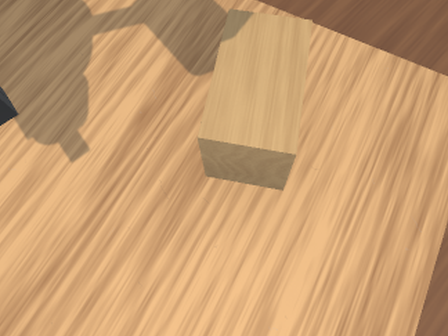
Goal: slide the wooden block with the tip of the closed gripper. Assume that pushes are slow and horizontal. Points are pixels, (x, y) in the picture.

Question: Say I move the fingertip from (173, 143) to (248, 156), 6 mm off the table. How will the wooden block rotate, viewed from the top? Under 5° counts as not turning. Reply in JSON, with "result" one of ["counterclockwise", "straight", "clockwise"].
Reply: {"result": "counterclockwise"}
